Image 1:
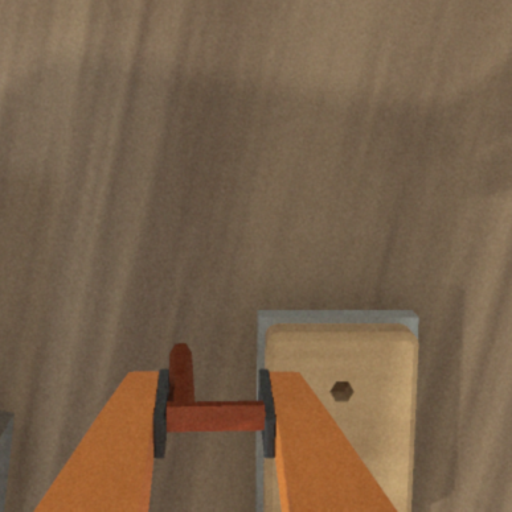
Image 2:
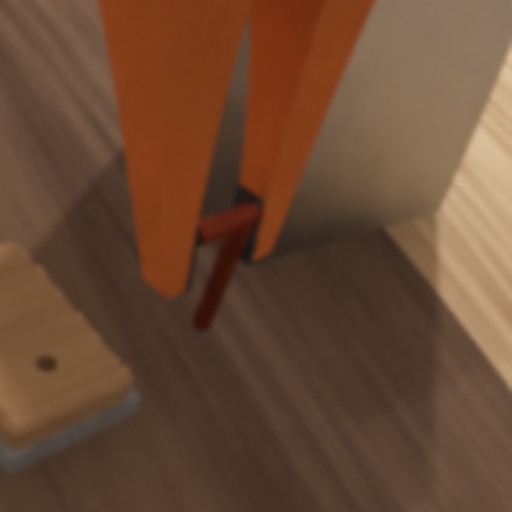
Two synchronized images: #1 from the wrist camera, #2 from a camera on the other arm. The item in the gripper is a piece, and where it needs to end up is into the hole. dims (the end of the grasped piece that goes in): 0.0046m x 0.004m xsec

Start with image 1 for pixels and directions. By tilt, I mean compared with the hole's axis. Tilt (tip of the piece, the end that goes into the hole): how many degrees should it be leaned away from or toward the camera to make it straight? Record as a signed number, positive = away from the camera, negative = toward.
-5°
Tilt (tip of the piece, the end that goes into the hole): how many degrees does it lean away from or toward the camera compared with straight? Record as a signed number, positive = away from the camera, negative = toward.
5°
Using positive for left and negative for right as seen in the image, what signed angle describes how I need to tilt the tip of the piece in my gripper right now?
-3°
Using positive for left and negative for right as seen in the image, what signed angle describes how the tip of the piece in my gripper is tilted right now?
3°
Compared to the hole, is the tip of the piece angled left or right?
Left.
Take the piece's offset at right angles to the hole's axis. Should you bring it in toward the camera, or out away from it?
Out away from it
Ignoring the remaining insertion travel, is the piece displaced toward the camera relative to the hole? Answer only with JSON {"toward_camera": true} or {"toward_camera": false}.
{"toward_camera": true}
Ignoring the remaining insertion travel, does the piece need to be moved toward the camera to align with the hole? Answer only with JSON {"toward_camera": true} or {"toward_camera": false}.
{"toward_camera": false}
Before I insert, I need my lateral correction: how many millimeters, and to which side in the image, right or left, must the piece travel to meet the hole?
32 mm, right
